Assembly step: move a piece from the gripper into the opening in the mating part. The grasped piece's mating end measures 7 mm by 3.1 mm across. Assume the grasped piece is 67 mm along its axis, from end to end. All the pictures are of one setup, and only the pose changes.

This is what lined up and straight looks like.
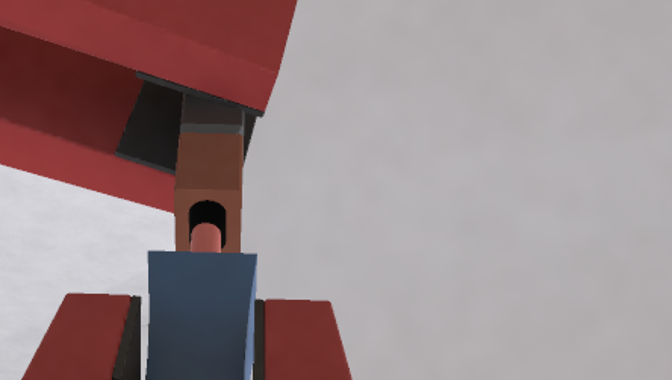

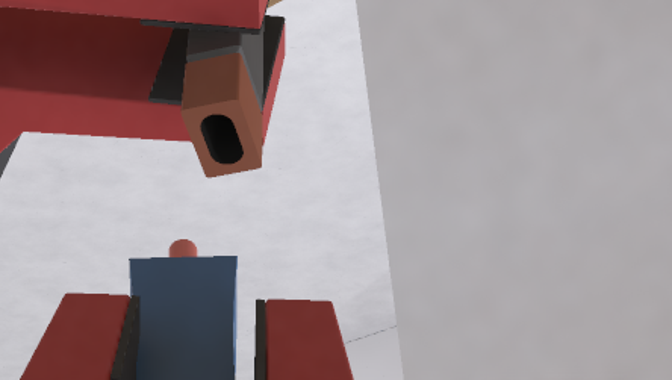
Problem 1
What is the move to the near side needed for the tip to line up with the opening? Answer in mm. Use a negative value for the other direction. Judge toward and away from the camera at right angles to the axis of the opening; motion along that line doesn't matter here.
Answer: 2.1
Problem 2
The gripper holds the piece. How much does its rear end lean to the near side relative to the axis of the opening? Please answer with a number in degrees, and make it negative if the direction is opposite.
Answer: 8
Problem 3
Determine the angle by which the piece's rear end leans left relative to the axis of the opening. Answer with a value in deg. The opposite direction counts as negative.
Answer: -4
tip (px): [183, 263]
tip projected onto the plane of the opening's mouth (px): [192, 151]

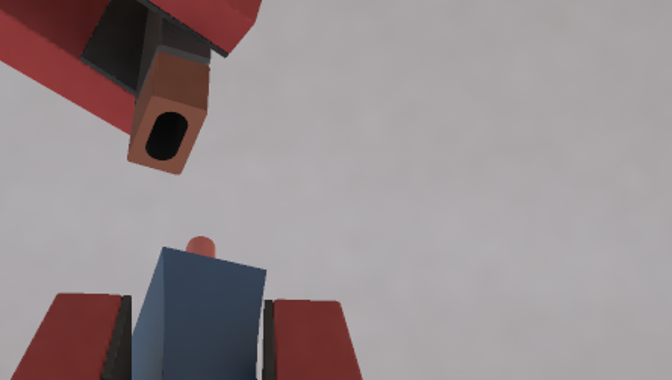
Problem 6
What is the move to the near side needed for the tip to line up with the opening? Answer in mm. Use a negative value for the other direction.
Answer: -1.3
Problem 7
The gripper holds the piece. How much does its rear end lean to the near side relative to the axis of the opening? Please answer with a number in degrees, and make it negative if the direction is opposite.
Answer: 5
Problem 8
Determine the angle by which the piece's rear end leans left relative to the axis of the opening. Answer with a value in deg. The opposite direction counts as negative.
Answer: -1
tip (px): [196, 259]
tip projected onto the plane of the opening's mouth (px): [204, 131]

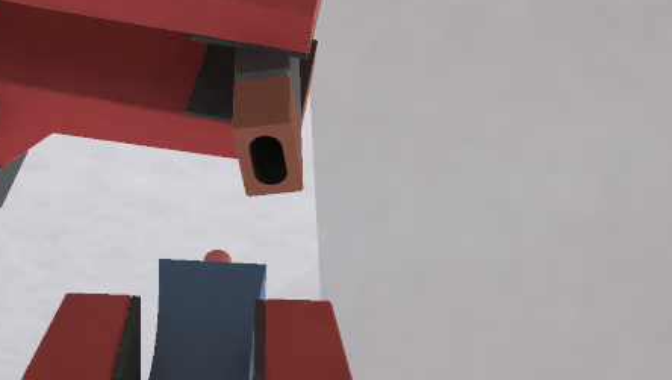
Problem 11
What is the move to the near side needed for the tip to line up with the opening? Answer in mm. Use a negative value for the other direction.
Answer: -0.3
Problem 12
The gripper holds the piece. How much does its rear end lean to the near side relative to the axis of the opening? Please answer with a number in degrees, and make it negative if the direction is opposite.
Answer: 12
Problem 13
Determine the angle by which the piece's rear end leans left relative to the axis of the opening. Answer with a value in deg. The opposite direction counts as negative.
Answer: 2
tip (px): [217, 275]
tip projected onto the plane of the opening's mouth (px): [223, 157]

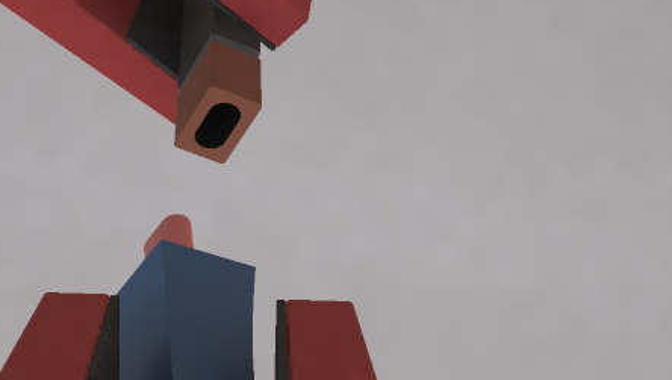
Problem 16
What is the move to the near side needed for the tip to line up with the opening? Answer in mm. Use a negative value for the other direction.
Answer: -5.7
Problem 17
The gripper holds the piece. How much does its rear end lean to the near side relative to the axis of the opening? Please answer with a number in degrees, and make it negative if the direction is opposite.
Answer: -4
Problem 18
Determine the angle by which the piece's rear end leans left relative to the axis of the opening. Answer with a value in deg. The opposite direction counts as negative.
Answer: -6
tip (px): [167, 233]
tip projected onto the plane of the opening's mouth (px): [176, 89]

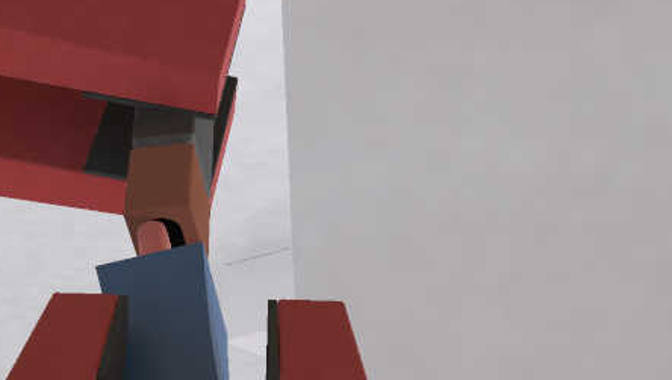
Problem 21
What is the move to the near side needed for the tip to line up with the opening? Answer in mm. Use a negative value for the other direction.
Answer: -0.5
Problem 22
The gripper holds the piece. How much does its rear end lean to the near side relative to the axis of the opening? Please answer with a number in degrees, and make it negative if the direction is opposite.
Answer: 3
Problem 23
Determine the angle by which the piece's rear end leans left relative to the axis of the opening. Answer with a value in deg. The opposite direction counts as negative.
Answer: -10
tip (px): [155, 242]
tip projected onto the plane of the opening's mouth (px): [155, 239]

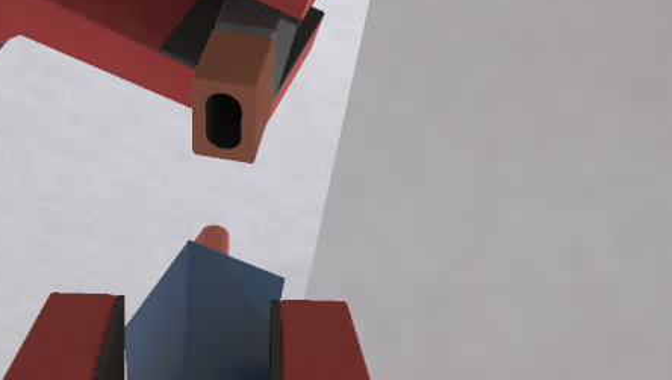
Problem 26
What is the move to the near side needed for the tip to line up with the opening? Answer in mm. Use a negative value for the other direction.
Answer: 7.8
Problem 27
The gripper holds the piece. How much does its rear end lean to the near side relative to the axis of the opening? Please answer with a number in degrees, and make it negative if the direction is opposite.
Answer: 3
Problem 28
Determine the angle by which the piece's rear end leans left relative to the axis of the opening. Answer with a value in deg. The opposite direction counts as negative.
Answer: -11
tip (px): [206, 245]
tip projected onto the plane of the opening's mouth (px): [229, 177]

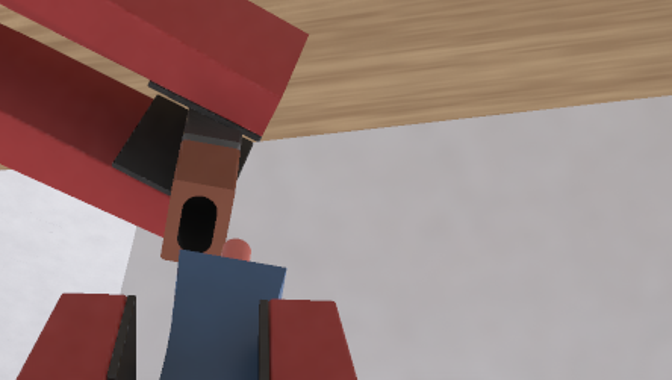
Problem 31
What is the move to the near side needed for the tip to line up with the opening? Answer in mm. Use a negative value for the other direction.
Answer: -2.1
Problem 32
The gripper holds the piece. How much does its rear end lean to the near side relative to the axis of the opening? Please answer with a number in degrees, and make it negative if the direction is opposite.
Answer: -5
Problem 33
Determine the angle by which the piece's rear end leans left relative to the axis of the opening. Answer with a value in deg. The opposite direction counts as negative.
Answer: 3
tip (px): [235, 262]
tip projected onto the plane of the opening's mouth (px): [240, 216]
